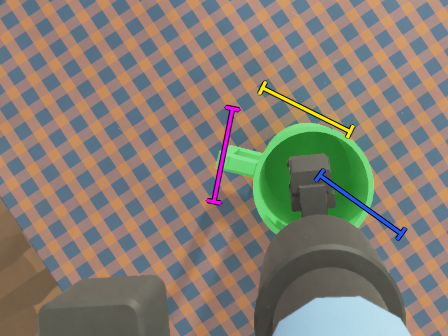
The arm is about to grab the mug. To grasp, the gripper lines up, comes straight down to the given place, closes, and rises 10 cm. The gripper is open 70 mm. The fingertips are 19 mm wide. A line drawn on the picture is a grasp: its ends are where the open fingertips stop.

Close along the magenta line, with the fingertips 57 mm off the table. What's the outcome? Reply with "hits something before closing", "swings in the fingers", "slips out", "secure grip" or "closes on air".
secure grip
